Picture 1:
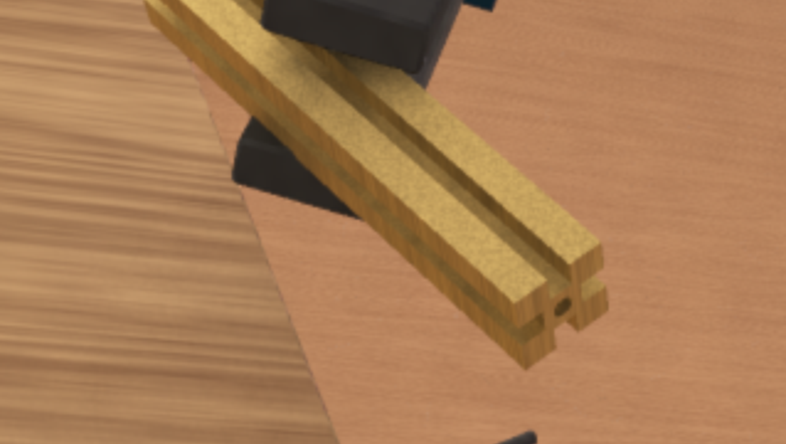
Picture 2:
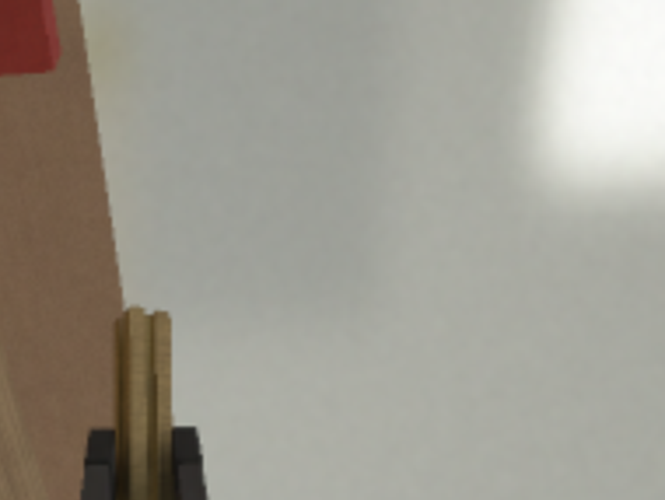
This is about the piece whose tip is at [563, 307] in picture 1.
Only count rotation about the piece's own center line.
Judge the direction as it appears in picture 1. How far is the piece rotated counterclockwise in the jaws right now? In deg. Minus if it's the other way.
24
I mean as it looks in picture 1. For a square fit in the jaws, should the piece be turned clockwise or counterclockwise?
Clockwise
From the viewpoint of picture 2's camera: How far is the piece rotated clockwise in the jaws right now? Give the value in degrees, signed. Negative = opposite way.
24
